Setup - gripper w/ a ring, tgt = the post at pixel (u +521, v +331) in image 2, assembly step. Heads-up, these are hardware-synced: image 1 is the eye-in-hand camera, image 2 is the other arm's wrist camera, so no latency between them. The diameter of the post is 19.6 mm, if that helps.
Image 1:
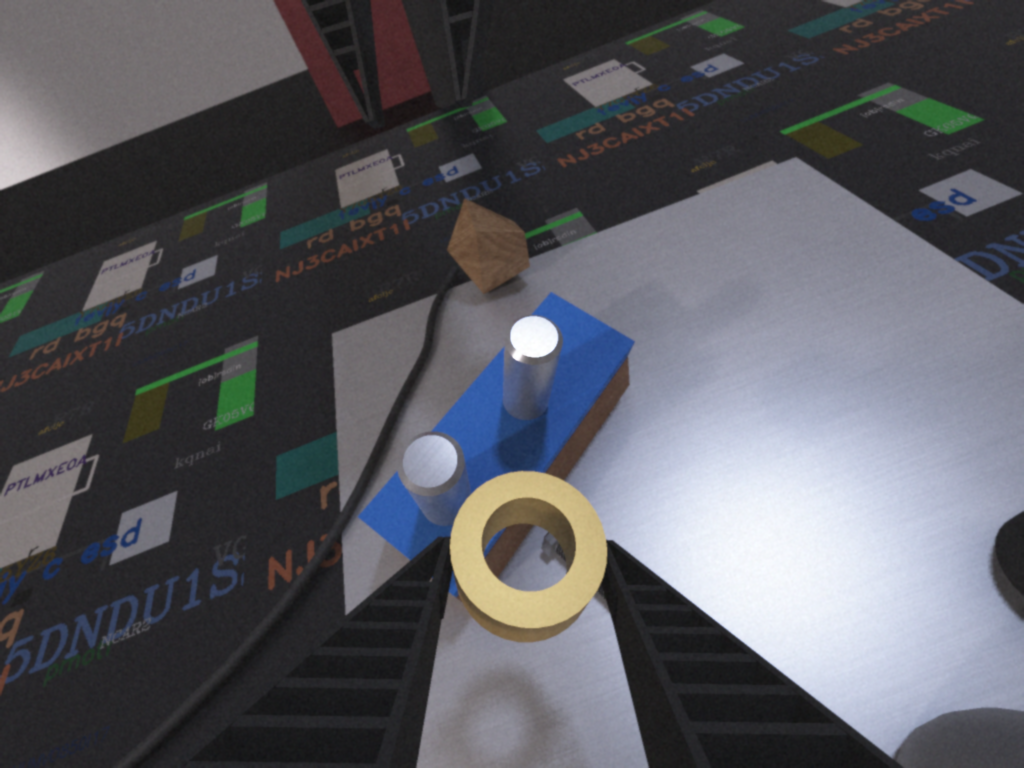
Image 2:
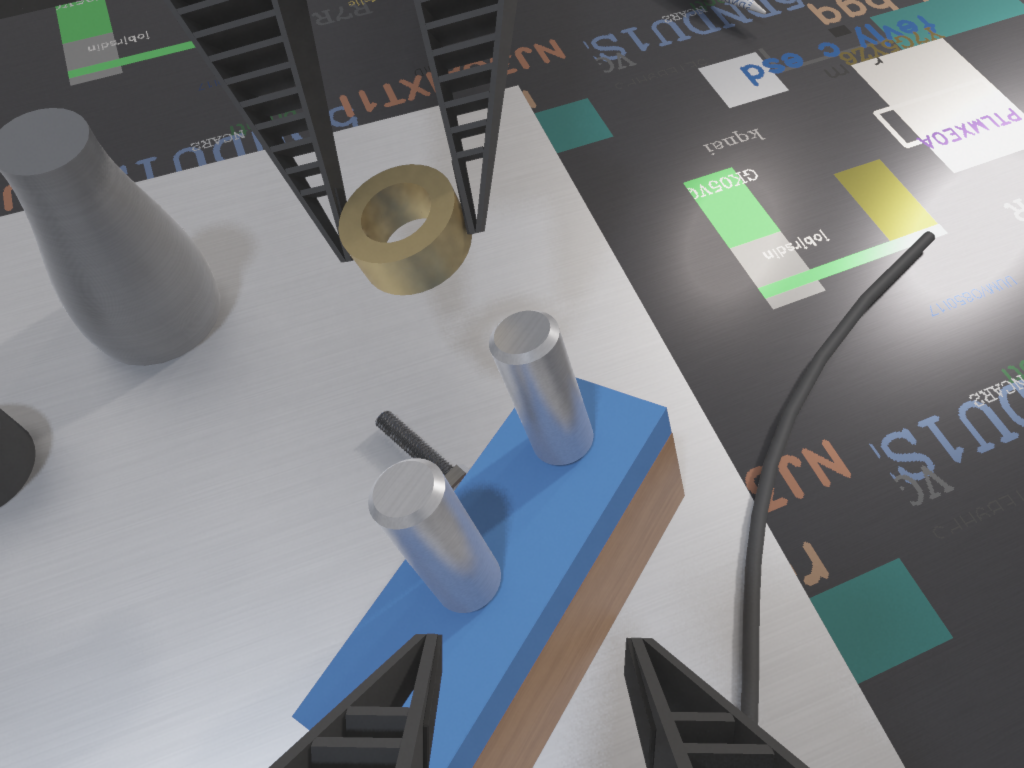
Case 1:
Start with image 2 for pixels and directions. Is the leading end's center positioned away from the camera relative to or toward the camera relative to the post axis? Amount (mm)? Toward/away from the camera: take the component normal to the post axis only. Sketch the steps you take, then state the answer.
Image 2: leading end at (416, 246), post at (521, 331)
Image 1: leading end at (524, 564), post at (430, 460)
Let g be the gap along the axis, d the offset away from image 2's camera, and s the offset to the right in image 2
s ≈ -17.3 mm
In image 2 it looks 33.3 mm out along the axis: 0.72 g + 0.7 d + 0.04 s = 33.3
In image 1 it looks -31.6 mm out along the axis: 0.32 g - 0.93 d + 0.16 s = -31.6
Solving: g = 12.8 mm, d = 35.4 mm
Answer: 35.4 mm away
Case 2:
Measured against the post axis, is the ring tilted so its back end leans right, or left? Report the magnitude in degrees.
4° left
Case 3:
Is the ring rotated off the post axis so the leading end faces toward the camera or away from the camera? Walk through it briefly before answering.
If it were straight, the ring would be seen about 55° from end-on
It's seen about 44° from end-on
Its back end leans 55 - 44 = 11° toward the camera, so its leading end points away from the camera
Answer: away
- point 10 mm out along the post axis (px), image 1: (425, 449)
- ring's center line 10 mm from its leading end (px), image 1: (527, 550)
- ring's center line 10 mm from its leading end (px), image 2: (403, 224)
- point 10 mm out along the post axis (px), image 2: (511, 305)
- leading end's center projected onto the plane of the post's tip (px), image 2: (432, 279)
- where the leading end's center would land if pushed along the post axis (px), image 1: (521, 569)
